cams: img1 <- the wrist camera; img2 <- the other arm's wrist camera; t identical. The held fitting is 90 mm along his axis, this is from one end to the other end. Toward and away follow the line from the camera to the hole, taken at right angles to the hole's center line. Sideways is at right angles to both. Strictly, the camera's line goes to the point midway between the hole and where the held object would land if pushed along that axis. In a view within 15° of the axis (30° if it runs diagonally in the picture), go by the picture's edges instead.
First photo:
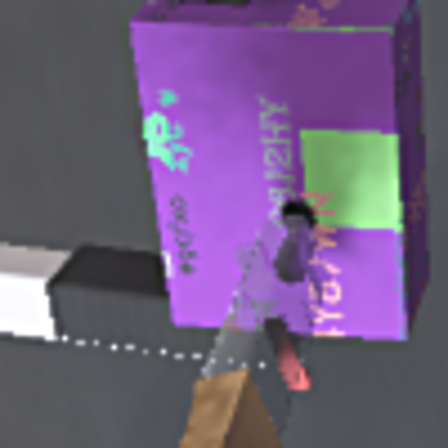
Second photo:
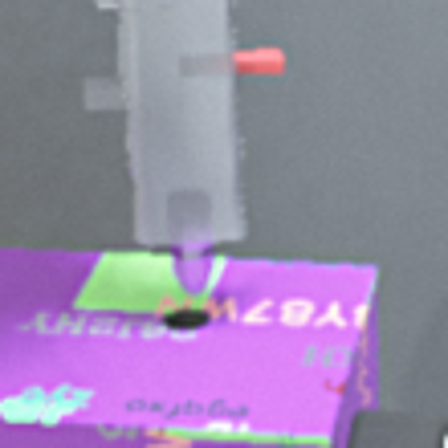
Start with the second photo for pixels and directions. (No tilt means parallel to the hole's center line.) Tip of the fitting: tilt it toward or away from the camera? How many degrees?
Away, 4°
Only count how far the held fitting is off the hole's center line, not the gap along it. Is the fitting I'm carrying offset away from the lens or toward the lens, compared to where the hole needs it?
It's offset away from the lens.
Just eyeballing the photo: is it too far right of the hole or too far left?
It's too far right.
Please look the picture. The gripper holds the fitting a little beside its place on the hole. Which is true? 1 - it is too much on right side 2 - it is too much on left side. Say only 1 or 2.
1
